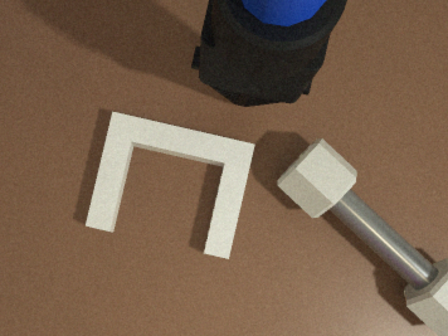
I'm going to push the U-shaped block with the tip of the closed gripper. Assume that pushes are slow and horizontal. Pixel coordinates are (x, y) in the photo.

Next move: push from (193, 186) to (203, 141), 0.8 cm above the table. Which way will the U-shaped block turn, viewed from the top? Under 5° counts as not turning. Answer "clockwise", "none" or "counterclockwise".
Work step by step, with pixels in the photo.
In the photo, it goes mostly up.
The center of mass is at (173, 173).
The push's line passes right of the center of mass.
Pushing up, right of the center of mass, turns it counterclockwise.
Answer: counterclockwise
